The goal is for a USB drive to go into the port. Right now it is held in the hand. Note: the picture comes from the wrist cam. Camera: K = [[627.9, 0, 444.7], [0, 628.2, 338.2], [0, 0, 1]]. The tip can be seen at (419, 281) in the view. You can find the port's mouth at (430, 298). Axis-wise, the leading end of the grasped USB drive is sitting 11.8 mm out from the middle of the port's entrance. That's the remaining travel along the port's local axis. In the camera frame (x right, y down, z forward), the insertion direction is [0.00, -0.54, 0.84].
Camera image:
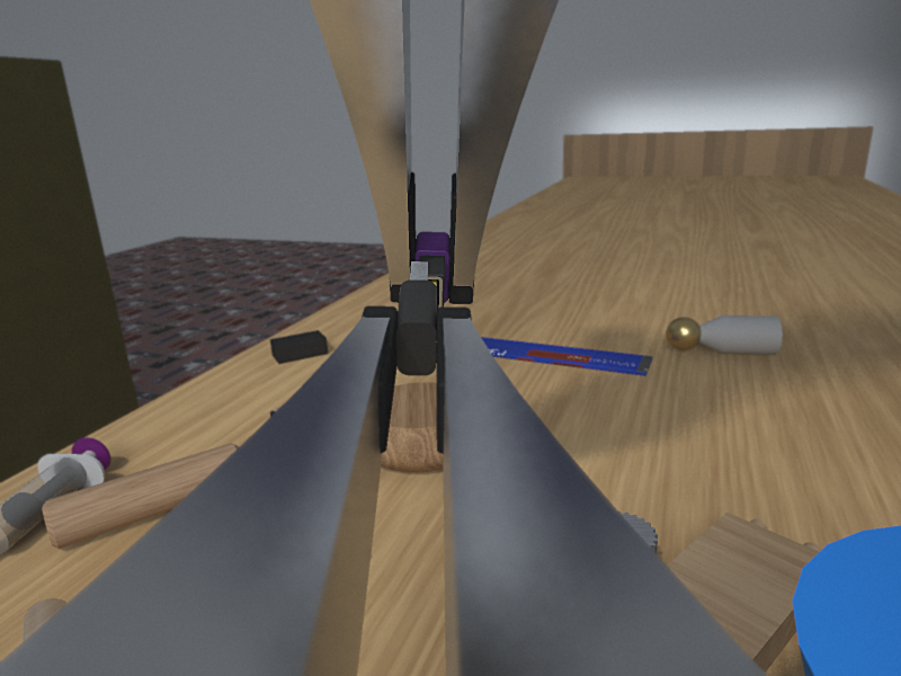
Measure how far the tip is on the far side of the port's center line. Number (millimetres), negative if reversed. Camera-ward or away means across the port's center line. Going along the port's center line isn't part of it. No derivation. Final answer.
-11
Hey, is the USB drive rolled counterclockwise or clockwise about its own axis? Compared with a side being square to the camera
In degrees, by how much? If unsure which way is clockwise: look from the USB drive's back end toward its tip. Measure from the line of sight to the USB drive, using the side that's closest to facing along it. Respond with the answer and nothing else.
counterclockwise, 2°
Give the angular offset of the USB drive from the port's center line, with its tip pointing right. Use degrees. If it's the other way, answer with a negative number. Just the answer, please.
-1
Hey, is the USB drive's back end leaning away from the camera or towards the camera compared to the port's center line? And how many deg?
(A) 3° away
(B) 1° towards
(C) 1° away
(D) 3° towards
A
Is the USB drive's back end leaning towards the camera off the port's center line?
no
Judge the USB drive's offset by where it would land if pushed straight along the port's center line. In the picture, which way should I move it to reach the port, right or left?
right
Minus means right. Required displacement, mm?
-3 mm
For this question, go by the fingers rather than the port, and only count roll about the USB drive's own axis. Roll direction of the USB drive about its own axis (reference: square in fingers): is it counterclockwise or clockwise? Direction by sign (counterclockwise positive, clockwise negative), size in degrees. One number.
0
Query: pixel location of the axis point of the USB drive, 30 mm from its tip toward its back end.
(416, 347)
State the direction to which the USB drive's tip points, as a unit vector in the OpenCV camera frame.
[-0.01, -0.58, 0.82]
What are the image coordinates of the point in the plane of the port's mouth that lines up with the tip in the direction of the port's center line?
(421, 262)
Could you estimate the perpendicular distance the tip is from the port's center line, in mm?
12 mm
